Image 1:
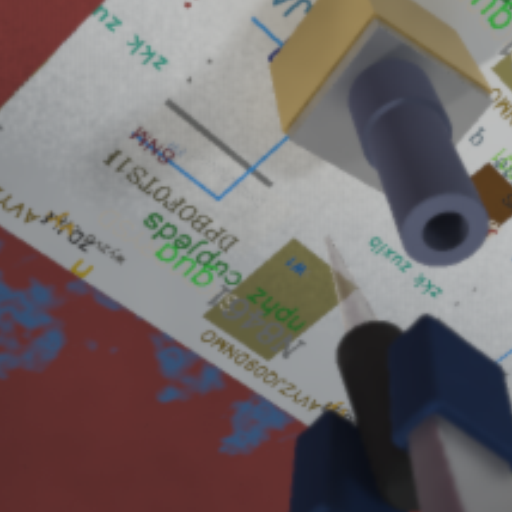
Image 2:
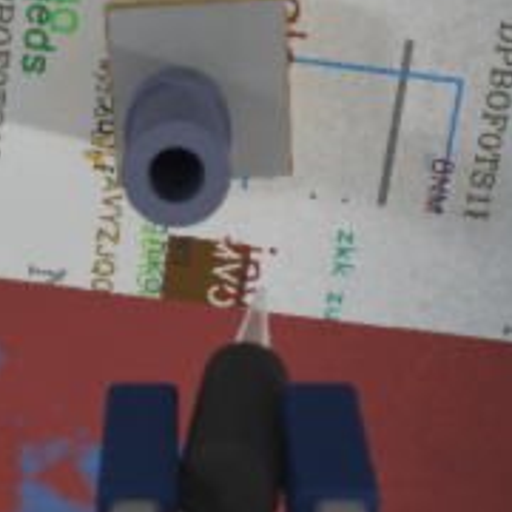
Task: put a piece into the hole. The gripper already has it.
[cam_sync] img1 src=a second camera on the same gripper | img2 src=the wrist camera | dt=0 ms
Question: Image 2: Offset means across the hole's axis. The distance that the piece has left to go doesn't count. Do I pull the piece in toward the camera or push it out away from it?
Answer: Pull it in toward the camera, 25 mm.
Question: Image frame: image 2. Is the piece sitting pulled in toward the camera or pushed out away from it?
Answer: Pushed out away from the camera, 25 mm.
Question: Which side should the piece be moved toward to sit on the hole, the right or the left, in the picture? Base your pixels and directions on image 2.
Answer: left
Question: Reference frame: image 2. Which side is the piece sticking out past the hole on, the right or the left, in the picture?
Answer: right
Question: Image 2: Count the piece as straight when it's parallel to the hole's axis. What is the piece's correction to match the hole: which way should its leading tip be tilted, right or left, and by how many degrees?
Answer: Left, 7 degrees
